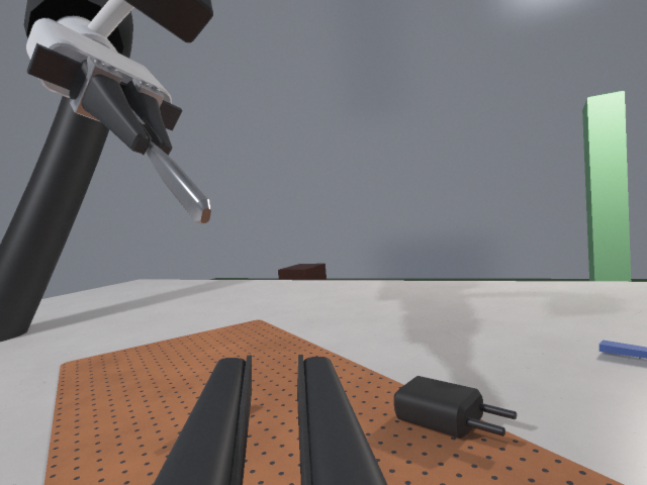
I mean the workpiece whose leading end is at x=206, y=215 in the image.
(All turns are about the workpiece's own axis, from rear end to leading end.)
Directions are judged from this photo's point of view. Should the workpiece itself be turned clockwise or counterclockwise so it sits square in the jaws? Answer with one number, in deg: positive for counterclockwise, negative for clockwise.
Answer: -18
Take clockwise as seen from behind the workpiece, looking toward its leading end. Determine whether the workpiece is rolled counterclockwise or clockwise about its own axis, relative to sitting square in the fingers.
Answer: clockwise
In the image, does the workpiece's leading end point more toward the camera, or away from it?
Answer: toward
